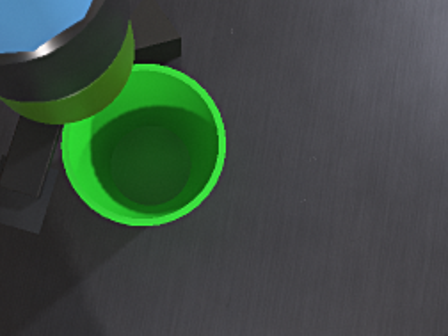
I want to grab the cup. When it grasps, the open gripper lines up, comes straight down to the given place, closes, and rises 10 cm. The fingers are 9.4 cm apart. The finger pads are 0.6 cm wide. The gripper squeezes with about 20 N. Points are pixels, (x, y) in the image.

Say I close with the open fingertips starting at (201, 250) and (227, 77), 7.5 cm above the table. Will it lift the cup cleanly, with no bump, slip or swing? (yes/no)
no
